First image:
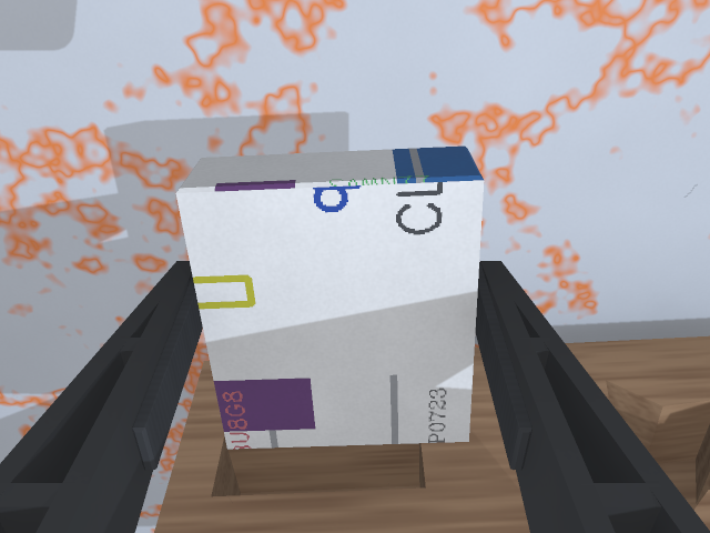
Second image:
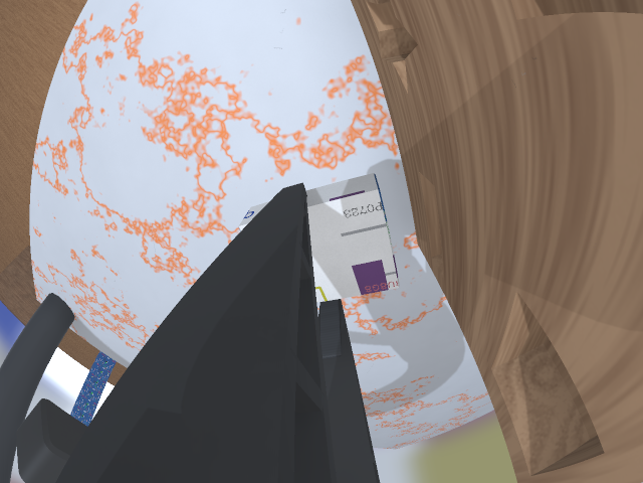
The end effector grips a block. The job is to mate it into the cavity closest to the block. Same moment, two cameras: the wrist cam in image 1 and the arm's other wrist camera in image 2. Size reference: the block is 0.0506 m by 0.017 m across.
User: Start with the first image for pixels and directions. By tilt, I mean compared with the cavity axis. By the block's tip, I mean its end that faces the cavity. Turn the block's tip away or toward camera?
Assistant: away

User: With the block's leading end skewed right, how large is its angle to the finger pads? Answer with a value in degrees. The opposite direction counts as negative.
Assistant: 3

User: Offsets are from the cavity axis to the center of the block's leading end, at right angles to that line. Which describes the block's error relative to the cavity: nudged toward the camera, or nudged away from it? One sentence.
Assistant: It's nudged toward the camera.

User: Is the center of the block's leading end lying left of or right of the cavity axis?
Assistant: right

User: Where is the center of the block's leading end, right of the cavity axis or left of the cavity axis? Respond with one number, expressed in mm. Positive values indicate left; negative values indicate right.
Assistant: -8.0
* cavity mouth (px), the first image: [319, 460]
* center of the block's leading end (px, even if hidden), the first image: [348, 419]
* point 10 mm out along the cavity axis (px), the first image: [315, 434]
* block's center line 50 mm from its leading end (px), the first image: [333, 212]
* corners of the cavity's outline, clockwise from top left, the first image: [224, 436], [419, 427], [425, 487], [211, 496]
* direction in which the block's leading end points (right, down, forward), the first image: [0.05, 0.88, 0.48]
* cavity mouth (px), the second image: [433, 227]
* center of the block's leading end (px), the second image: [389, 233]
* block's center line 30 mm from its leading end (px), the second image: [323, 247]
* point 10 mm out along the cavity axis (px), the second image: [414, 233]
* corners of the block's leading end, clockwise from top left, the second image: [375, 174], [379, 189], [395, 263], [399, 285]
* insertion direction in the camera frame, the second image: [0.94, -0.29, -0.17]
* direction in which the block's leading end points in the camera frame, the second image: [0.95, -0.21, -0.25]
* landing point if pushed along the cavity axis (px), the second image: [436, 218]
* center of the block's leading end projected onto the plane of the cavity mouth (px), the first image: [354, 481]

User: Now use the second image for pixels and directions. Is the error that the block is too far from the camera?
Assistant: No

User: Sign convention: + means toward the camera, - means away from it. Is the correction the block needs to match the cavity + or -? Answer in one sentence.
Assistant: The correction is -.
